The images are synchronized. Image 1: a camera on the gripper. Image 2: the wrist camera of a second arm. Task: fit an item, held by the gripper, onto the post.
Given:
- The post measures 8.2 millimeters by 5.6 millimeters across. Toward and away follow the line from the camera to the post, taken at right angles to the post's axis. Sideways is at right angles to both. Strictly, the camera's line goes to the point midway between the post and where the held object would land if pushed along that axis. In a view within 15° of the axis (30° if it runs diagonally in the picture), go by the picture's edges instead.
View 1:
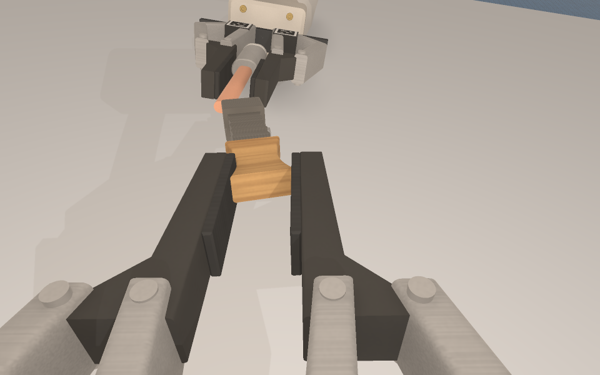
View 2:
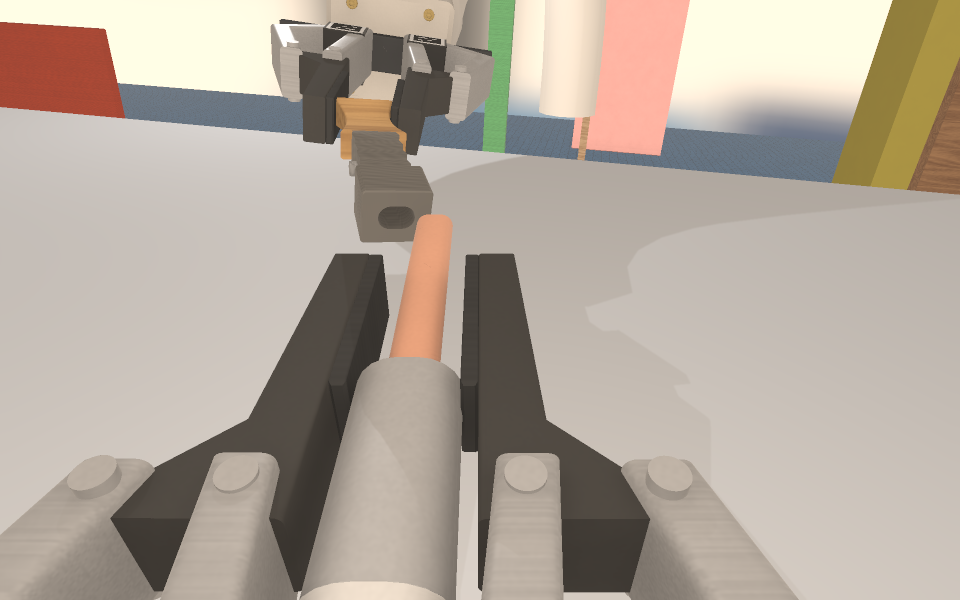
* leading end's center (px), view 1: x=242, y=113
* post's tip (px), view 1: x=222, y=107
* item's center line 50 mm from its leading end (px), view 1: x=258, y=165
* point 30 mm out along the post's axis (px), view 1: x=203, y=139
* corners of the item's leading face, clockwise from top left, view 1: x=220, y=99, x=259, y=96, x=261, y=126, x=224, y=130
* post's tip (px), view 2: x=434, y=225
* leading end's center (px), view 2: x=396, y=217
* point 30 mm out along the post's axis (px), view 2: x=442, y=175
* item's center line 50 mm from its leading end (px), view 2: x=368, y=129
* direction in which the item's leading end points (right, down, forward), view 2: [0.28, 0.62, -0.73]
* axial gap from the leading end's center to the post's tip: 3.6 mm
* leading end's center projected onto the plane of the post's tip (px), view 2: x=394, y=224
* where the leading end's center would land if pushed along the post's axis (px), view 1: x=243, y=110
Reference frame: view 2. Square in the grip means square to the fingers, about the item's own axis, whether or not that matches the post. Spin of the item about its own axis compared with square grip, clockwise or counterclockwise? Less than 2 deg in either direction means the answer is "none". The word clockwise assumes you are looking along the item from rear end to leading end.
none
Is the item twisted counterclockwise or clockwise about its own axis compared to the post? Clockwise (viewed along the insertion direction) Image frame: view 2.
counterclockwise
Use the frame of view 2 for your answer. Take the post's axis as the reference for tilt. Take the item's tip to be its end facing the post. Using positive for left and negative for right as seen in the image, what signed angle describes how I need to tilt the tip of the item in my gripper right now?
17°
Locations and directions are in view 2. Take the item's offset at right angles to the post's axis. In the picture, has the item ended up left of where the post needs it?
Yes
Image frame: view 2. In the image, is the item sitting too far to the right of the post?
No
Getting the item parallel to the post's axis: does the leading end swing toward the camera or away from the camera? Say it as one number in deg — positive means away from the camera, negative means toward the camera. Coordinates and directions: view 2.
-2
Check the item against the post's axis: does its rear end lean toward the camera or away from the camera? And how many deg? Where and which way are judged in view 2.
toward, 2 deg
